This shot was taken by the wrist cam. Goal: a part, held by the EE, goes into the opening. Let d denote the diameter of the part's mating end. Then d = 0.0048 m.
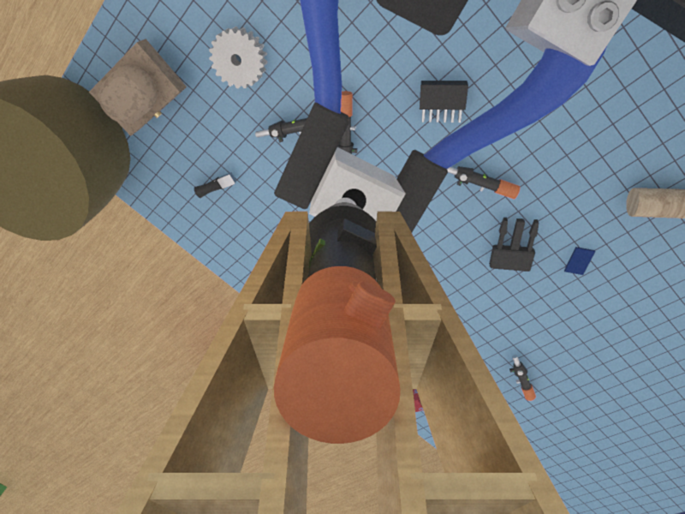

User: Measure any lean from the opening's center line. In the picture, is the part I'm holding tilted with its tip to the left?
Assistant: No

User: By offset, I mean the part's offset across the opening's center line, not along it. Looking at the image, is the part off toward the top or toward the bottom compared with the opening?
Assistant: It's off toward the top of the image.

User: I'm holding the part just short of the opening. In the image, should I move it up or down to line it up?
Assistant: down

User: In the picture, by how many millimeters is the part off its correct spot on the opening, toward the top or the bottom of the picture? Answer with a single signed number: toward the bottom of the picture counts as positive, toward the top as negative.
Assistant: -1.3 mm

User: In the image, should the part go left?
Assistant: No

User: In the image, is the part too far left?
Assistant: Yes

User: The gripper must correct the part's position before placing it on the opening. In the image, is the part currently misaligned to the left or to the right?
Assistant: To the left
